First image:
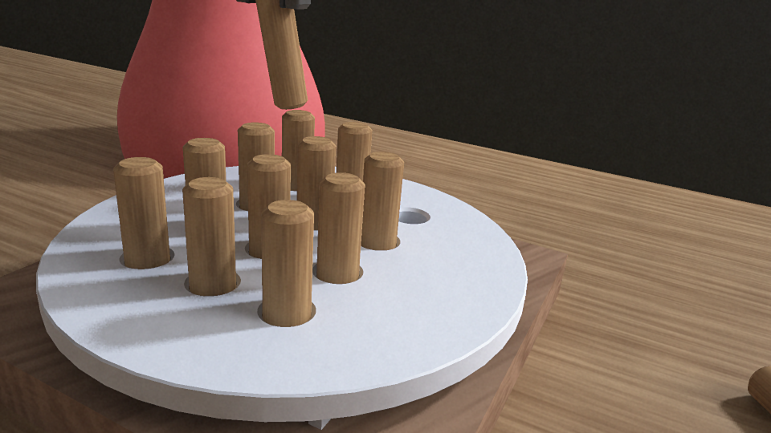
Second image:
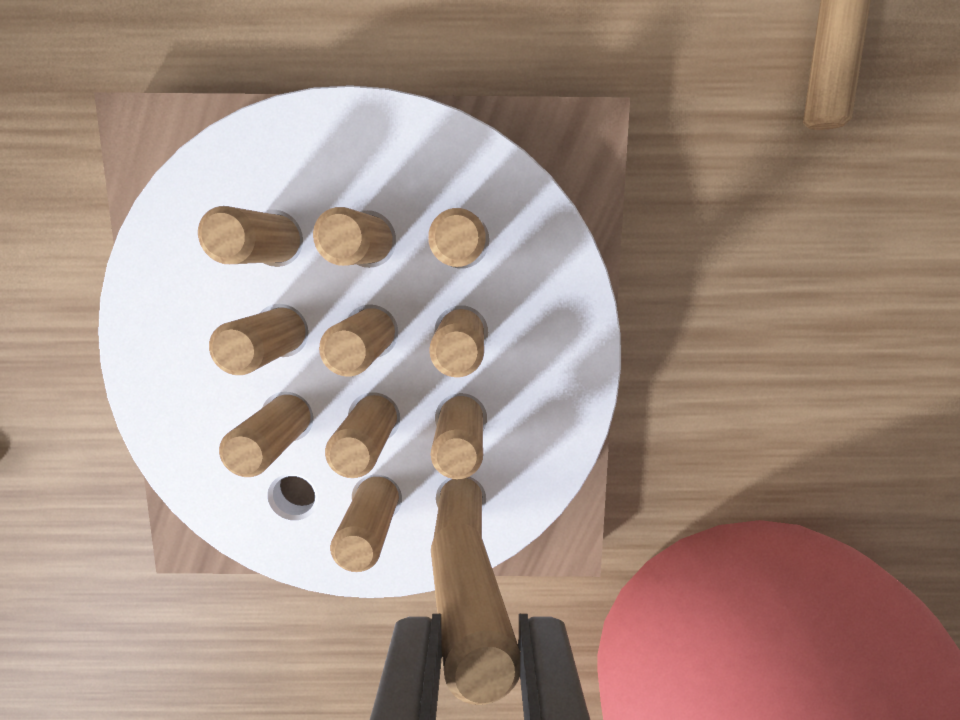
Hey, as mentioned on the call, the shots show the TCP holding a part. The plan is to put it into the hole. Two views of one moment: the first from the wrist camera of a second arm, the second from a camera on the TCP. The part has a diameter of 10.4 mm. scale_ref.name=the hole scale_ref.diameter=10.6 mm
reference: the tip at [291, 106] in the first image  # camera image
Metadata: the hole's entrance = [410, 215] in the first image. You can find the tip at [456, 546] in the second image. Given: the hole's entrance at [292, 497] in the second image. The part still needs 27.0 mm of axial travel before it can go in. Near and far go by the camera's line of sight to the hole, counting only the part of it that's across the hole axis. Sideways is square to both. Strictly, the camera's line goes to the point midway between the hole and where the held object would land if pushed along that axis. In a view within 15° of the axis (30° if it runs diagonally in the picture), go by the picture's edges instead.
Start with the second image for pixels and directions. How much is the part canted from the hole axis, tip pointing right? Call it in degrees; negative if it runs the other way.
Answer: -5
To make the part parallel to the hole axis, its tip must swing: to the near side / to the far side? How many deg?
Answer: Near side, 8 degrees
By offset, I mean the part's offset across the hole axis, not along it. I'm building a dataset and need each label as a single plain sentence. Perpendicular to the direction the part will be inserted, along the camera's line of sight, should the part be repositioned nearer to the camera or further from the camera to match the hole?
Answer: It should be repositioned further from the camera.
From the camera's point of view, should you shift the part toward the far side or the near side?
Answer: The far side
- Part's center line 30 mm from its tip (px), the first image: [274, 4]
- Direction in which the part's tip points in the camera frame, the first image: [0.09, 0.90, 0.42]
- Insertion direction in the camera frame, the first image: [-0.08, 0.91, 0.41]
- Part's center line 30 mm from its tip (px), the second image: [478, 643]
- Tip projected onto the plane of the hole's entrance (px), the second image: [461, 485]
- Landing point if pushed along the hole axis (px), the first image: [290, 187]
